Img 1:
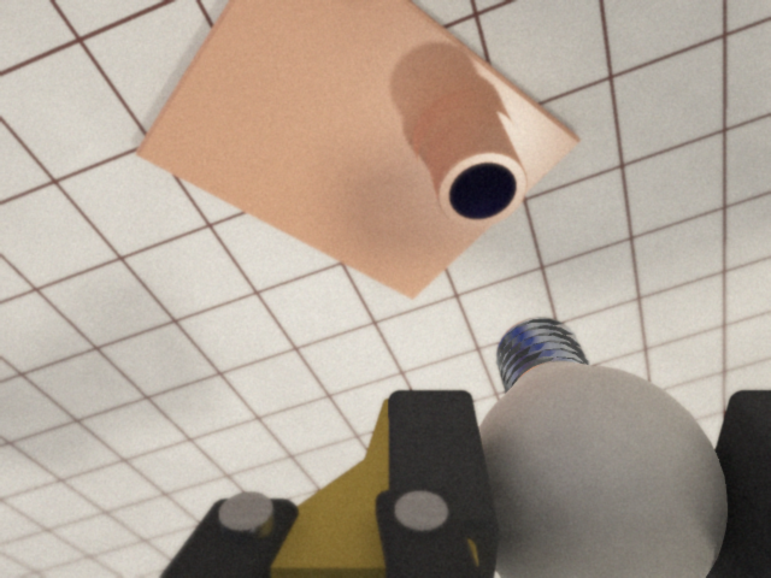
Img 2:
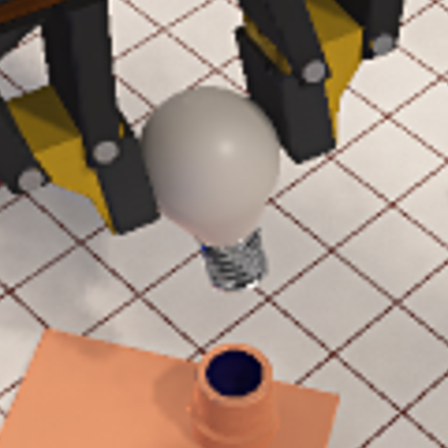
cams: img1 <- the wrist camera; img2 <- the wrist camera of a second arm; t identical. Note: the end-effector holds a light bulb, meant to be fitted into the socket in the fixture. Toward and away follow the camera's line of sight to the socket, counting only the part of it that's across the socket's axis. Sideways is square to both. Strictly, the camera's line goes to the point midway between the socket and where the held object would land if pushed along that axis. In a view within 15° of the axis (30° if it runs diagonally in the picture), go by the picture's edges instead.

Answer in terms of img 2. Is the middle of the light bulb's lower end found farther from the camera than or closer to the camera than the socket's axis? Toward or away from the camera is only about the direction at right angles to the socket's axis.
closer

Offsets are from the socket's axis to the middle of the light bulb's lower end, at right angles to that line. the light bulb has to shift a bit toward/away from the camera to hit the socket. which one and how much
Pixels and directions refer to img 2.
away, 2 mm

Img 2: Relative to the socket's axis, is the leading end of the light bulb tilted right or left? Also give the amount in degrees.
right, 12°

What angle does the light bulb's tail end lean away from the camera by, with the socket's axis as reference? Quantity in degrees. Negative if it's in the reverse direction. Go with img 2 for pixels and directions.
13

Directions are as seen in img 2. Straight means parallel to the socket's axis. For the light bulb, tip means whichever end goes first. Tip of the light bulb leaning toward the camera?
Yes
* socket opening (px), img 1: (482, 191)
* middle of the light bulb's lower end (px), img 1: (536, 351)
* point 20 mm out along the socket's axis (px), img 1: (505, 252)
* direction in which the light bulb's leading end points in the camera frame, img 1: [0.00, -0.45, 0.89]
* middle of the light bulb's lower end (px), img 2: (238, 274)
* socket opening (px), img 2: (234, 373)
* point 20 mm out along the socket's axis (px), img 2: (235, 327)
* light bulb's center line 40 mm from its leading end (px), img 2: (200, 126)
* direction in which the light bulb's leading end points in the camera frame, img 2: [0.17, 0.74, 0.65]
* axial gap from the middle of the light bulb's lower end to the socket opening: 43 mm
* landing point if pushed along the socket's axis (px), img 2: (237, 379)
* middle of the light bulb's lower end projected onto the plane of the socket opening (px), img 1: (481, 199)

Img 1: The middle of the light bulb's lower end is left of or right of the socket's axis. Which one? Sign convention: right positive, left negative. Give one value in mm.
-1

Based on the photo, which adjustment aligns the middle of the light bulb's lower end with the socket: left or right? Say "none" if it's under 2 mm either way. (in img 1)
none

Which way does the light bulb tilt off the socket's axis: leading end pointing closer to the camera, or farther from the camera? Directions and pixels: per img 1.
farther

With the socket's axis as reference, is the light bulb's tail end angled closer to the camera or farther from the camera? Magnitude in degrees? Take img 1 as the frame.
closer, 17°
